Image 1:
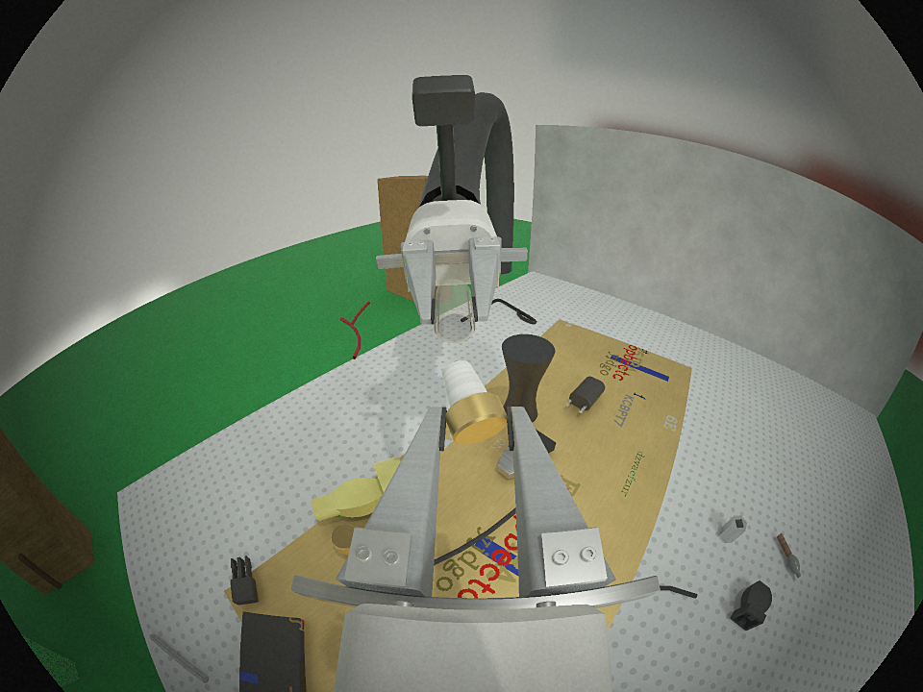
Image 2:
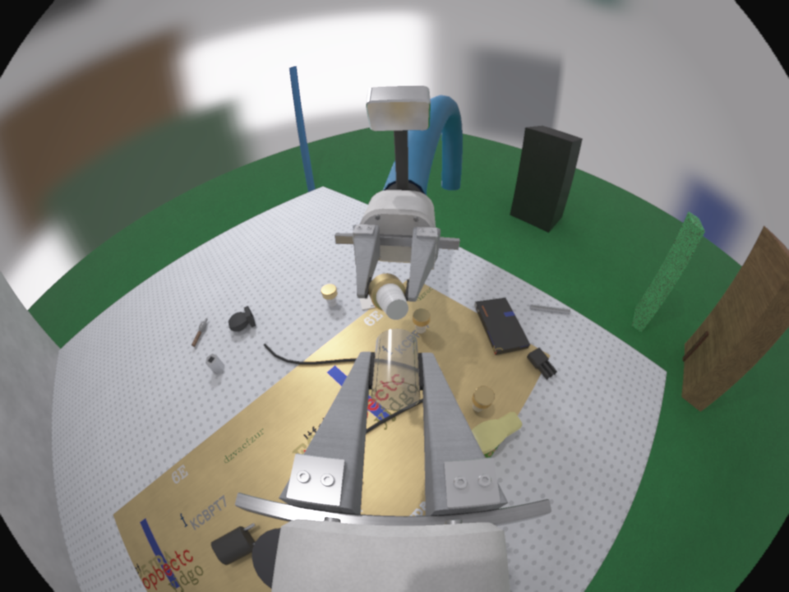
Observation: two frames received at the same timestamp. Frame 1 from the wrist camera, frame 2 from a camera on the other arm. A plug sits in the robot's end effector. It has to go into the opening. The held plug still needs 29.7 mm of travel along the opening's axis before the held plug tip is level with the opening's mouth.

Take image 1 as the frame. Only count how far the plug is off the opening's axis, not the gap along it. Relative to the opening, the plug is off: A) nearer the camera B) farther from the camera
B

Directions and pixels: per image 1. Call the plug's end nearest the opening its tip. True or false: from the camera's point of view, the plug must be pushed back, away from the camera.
False

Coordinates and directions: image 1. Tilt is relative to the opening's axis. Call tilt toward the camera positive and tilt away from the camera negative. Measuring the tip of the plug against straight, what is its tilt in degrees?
+11°

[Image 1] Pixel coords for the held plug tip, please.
(456, 370)

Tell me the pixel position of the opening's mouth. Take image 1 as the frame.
(454, 328)

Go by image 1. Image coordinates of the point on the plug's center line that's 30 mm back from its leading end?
(479, 426)

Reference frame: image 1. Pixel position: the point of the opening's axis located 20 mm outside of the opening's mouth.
(455, 353)

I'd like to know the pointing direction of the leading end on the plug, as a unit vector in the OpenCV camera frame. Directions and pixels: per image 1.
[-0.33, -0.74, 0.59]

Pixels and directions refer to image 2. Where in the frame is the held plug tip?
(397, 309)

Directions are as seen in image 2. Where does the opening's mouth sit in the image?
(396, 343)

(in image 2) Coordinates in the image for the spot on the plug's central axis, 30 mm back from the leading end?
(385, 290)

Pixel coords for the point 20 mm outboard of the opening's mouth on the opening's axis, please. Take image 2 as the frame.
(397, 317)

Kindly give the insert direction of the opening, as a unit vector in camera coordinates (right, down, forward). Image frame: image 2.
[-0.02, 0.60, -0.80]

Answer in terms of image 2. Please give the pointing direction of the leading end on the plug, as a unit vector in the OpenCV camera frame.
[0.26, 0.42, -0.87]

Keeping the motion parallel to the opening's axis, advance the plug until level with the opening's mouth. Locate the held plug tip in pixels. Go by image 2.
(396, 345)

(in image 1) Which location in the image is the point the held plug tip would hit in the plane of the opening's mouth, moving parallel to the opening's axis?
(454, 331)
